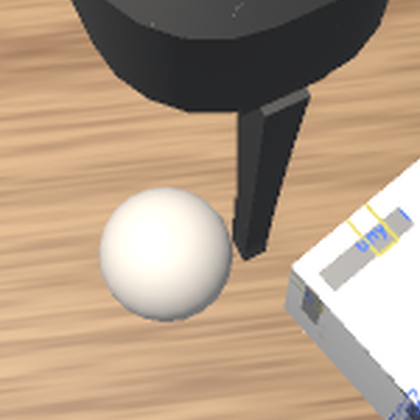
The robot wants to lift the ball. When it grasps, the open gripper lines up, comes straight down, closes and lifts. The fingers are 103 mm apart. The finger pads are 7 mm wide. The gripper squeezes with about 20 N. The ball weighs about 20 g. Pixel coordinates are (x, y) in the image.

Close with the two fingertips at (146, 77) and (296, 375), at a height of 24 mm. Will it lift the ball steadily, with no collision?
No.
